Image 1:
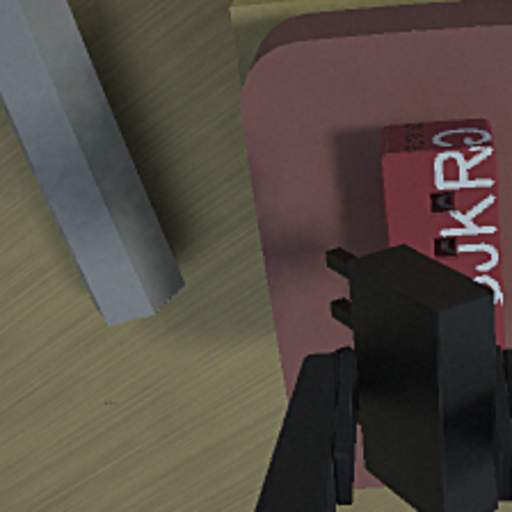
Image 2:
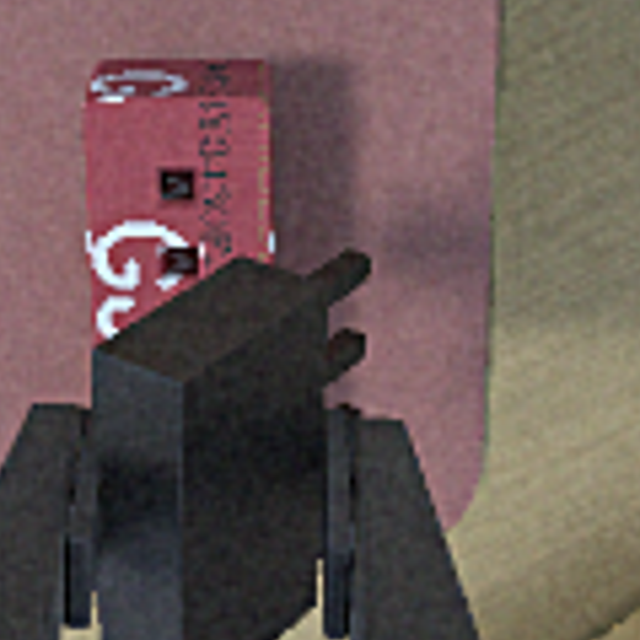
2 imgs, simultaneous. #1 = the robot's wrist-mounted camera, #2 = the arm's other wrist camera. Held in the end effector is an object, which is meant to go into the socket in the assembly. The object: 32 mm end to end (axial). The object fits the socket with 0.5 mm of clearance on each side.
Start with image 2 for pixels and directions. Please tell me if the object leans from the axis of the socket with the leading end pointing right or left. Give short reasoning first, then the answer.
Leading end at (353, 379)
30 mm back along its center line: (155, 530)
If it were straight, that would be at (365, 543)
The difference has a component of 210.3 px left
At about 12.46 px/mm, that's 210.3 / 12.46 = 16.9 mm
Its tail end leans asin(16.9 / 30) = 34° that way, so its leading end points right
Answer: right

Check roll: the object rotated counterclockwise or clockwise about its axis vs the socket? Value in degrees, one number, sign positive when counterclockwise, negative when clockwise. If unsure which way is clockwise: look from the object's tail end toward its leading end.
-3

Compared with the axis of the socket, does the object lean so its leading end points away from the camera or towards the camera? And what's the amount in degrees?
towards, 5 degrees

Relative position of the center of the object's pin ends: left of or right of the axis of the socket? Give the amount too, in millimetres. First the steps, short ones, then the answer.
Leading end at (353, 379), socket at (182, 301)
Gap along the axis ≈ 17.3 mm
Pushed straight in, it lands at (347, 305)
Its miss has a component of 165.4 px right
Scale that way ≈ 10.05 px/mm
Offset = 165.4 / 10.05 = 16.5 mm
Answer: right, 16.5 mm
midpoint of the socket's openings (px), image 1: (446, 270)
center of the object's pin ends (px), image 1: (339, 331)
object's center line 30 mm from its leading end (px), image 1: (459, 410)
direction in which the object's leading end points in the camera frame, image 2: [0.55, -0.39, 0.74]
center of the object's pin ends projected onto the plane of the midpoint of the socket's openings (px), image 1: (345, 275)
